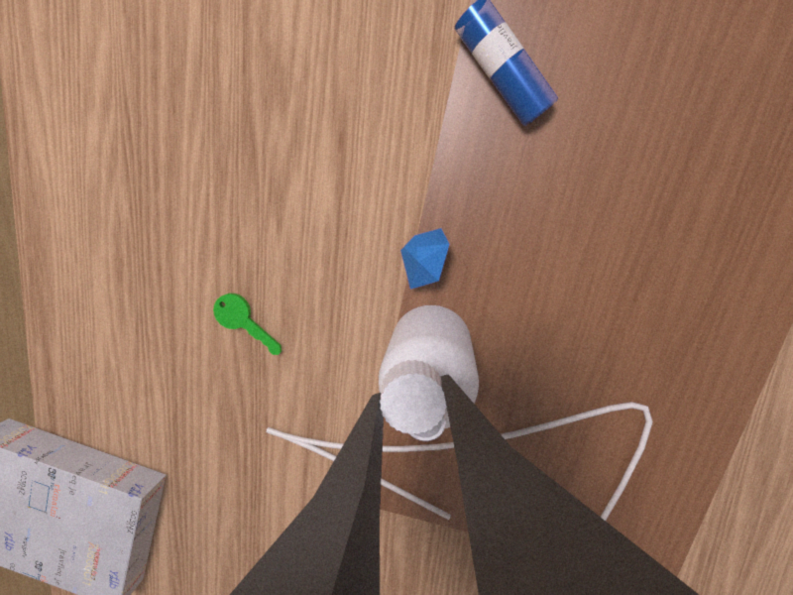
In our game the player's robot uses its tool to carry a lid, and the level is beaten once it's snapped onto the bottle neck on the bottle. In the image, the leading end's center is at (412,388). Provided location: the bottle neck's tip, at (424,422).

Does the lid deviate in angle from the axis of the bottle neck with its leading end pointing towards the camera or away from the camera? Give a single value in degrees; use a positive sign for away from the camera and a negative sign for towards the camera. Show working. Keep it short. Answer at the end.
If it were straight, the lid would be seen about 25° from end-on
It's seen about 26° from end-on
Its back end leans 26 - 25 = 1° away from the camera, so its leading end points towards the camera
So: -1
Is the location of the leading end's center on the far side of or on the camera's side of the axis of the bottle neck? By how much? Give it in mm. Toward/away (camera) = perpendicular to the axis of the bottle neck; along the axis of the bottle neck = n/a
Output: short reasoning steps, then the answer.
Leading end at (412,388), bottle neck at (424,422)
Gap along the axis ≈ 7.7 mm
Pushed straight on, it lands at (413,380)
Its miss has a component of 40.5 px towards the camera
Scale that way ≈ 2.36 px/mm
Offset = 40.5 / 2.36 = 17.2 mm
So: camera's side, 17.2 mm
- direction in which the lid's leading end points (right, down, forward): [0.01, -0.24, 0.97]
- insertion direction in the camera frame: [0.10, -0.22, 0.97]
